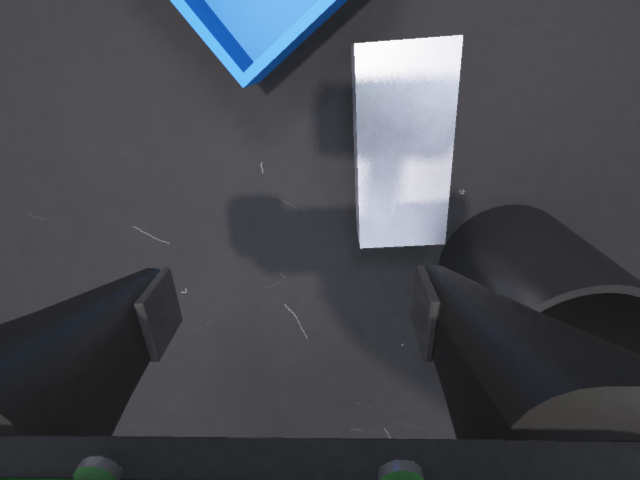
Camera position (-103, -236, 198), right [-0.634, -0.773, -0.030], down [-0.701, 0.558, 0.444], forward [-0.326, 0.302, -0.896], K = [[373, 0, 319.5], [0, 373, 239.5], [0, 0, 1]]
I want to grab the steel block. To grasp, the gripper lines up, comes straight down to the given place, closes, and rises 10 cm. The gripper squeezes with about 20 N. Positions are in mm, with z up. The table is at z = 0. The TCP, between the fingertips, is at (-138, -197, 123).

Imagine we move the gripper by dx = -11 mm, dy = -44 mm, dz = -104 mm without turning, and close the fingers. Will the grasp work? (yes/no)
yes

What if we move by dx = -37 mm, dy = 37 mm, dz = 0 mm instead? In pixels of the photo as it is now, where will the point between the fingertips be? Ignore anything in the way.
(283, 436)

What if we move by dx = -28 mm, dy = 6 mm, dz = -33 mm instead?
(341, 300)
